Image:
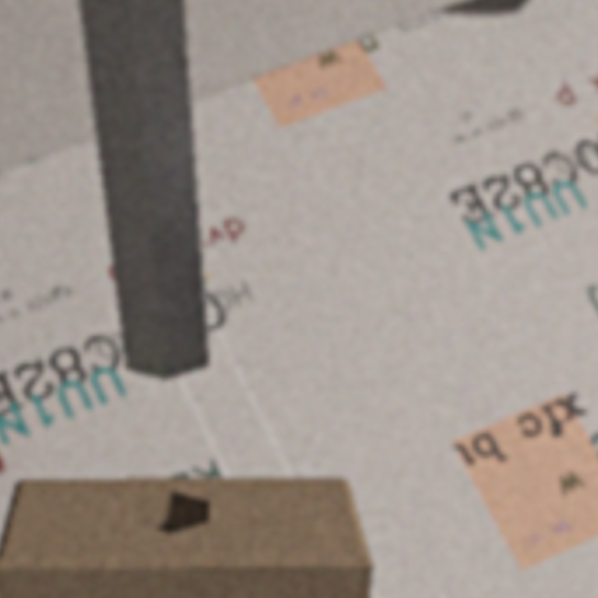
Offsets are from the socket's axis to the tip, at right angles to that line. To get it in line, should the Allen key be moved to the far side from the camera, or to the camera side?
To the far side from the camera, 2 mm.
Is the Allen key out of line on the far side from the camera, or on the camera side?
On the camera side, 2 mm.
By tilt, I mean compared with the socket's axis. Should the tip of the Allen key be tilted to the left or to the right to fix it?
The tip should be tilted to the left.
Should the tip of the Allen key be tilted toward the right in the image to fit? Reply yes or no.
no
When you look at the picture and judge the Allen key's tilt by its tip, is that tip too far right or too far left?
The tip is too far right.
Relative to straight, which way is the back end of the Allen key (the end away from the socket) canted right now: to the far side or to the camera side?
Camera side
